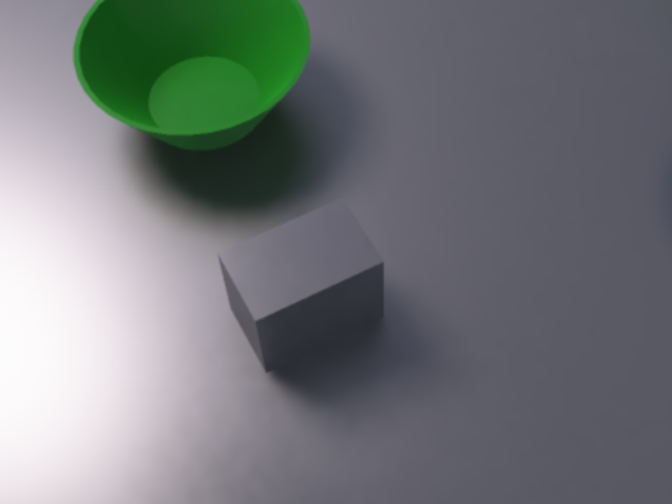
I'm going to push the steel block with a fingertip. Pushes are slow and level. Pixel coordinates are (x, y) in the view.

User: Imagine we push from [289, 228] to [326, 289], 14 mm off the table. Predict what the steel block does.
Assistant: It slides, and turns clockwise by about 30° (seen from above).
